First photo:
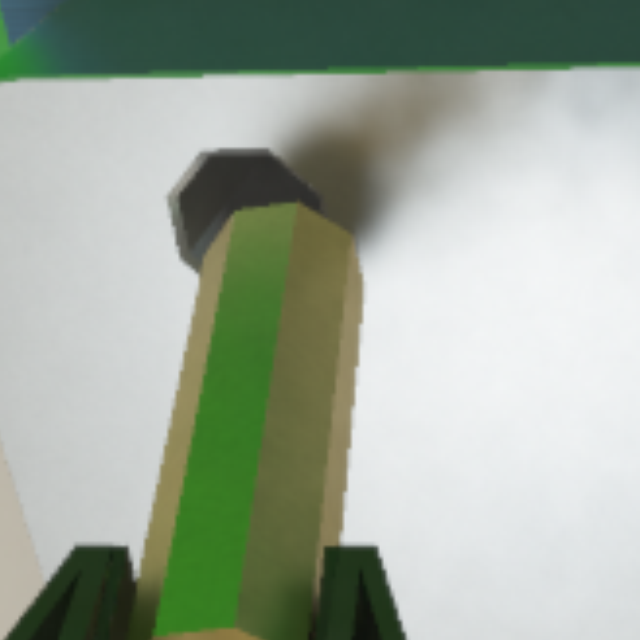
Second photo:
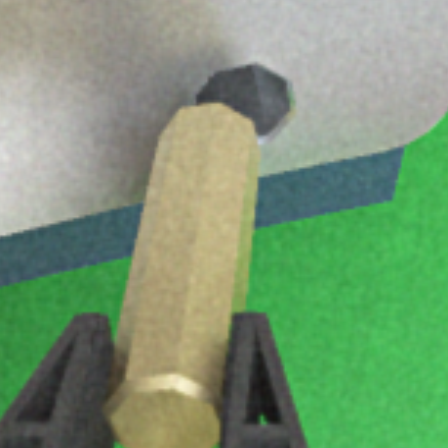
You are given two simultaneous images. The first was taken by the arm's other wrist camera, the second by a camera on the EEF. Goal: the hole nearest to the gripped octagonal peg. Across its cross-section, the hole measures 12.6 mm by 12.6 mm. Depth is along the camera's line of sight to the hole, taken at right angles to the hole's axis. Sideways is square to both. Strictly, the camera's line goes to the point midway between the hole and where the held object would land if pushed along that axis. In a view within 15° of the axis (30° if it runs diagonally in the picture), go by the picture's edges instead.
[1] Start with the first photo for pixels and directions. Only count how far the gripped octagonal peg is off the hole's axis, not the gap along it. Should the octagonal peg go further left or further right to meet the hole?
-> left

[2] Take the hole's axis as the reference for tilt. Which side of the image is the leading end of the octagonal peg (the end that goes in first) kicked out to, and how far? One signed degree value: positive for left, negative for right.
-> 13.2°
